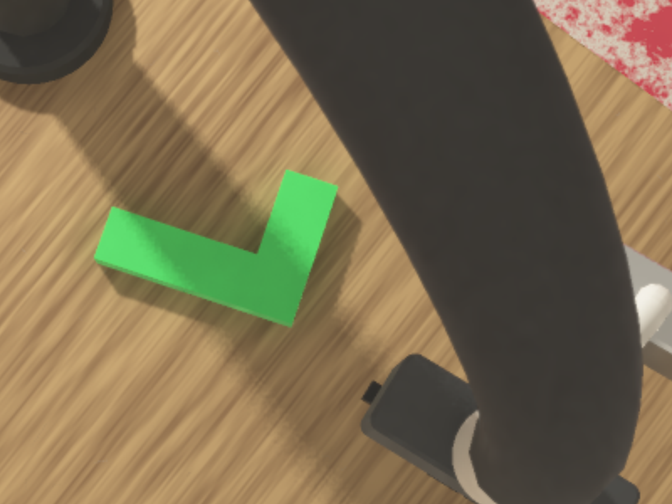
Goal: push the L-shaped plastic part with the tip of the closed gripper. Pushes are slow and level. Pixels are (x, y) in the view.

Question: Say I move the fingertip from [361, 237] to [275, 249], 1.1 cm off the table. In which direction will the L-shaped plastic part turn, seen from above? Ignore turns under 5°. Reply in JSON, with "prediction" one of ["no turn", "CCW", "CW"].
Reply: {"prediction": "no turn"}
